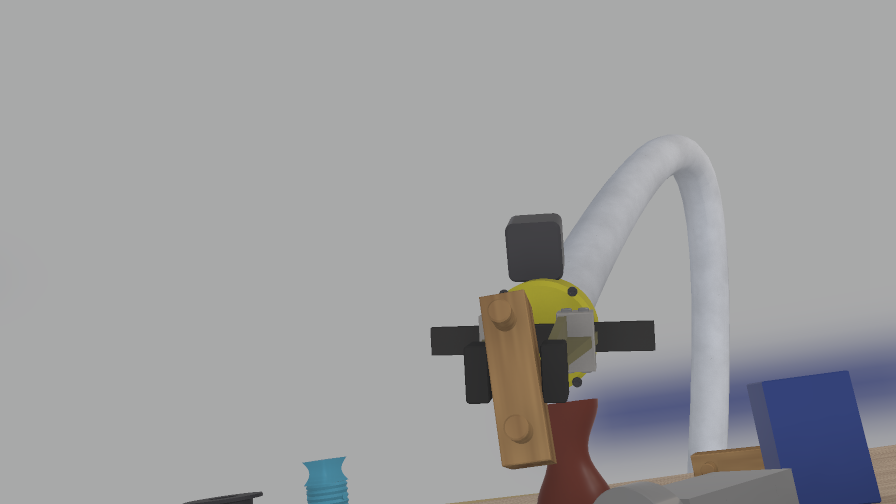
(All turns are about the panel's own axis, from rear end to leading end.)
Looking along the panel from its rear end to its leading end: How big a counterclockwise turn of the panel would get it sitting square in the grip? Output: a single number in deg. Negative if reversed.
8
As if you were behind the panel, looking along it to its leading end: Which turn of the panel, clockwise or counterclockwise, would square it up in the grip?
counterclockwise
